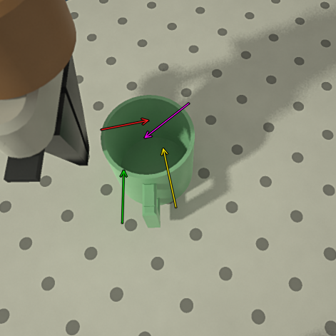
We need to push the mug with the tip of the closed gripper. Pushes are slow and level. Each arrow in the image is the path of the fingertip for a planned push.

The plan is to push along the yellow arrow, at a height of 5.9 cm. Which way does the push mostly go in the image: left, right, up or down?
up

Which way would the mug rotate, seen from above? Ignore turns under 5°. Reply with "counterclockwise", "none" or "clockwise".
counterclockwise
